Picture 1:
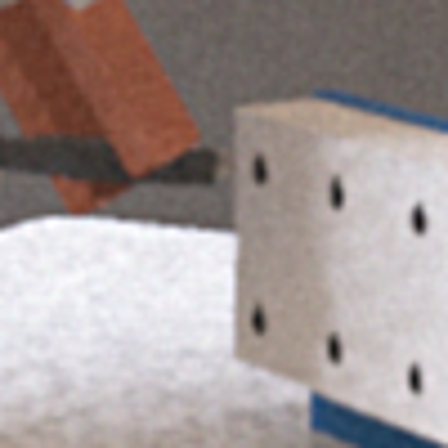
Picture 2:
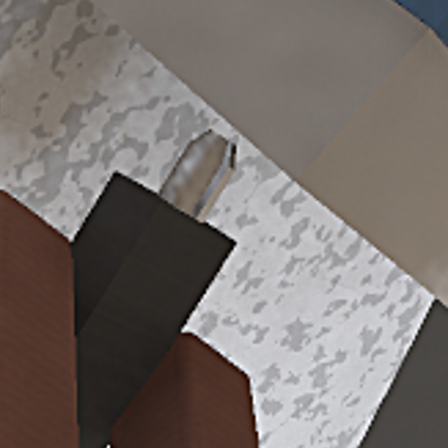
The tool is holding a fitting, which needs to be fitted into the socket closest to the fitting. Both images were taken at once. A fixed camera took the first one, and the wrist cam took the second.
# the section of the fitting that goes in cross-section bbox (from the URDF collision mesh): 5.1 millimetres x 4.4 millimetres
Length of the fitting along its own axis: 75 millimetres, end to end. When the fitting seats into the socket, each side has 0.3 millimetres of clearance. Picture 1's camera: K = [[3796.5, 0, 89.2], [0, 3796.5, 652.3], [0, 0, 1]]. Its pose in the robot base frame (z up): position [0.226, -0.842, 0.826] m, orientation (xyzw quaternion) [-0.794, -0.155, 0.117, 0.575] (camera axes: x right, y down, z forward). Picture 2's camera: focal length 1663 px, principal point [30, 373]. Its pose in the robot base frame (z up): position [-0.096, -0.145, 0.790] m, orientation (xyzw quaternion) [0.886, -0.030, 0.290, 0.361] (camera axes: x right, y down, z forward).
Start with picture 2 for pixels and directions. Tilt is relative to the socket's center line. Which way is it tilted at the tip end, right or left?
left

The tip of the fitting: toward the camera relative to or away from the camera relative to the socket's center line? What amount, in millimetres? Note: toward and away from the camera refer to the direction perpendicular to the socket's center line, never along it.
6.0 mm toward

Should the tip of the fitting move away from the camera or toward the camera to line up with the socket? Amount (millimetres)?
6.0 mm away
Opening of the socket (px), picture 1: [259, 171]
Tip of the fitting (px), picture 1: [231, 165]
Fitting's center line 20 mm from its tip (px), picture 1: [137, 160]
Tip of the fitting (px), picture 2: [221, 136]
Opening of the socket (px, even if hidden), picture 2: [268, 155]
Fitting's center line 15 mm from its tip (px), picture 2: [133, 278]
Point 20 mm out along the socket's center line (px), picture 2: [127, 316]
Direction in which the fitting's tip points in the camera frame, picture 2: [0.52, -0.84, -0.17]
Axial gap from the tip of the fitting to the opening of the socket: 1.3 mm
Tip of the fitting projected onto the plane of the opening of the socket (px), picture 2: [231, 125]
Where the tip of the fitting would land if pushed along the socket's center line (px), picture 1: [237, 164]

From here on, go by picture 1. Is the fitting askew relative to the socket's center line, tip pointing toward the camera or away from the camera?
Away

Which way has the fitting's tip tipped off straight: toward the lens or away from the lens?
Away from the lens, by 5°.

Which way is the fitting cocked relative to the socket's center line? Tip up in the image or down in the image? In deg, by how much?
7° down

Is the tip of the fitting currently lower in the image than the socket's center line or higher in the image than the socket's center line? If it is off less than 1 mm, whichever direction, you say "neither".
Higher

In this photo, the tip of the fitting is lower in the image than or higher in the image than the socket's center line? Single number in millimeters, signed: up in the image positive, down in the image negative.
1.5
